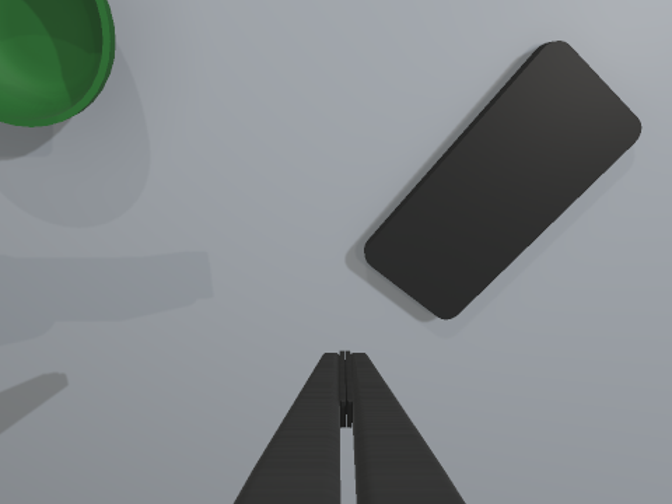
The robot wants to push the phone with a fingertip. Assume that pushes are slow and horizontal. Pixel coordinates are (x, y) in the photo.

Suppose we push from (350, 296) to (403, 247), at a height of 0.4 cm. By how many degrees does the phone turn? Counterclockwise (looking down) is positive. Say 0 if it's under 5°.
0
